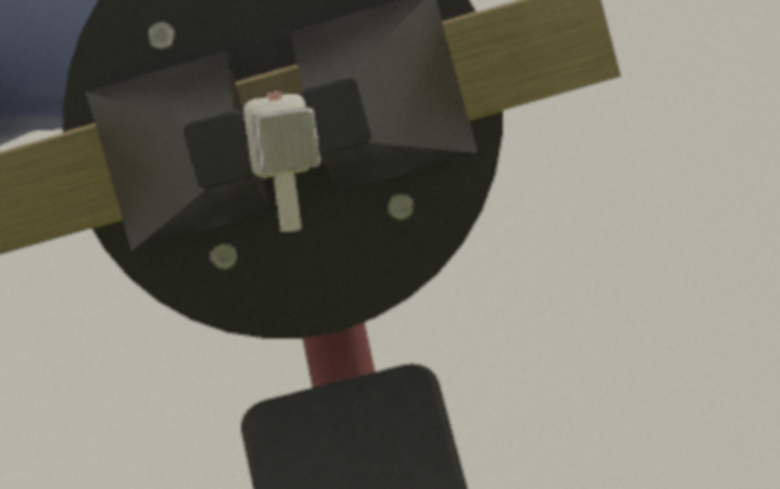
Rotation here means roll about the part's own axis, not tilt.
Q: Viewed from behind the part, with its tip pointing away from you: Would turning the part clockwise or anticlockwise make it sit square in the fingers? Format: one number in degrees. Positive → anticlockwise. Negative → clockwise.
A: -8

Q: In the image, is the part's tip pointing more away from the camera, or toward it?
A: Toward
